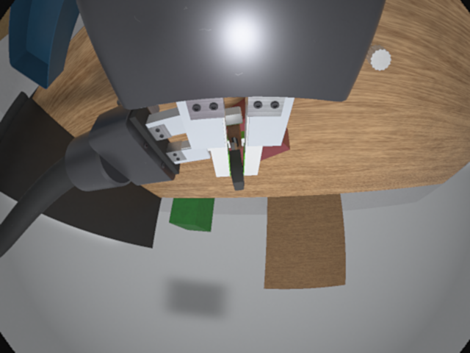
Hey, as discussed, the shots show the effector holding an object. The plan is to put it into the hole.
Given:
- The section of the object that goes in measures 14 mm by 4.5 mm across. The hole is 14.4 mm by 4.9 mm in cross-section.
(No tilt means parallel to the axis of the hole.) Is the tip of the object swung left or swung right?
It's swung left.
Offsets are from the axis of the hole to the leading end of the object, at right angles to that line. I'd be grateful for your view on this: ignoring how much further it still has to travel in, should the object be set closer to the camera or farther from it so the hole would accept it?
closer
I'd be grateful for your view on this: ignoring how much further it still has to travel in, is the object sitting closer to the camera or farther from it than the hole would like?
farther
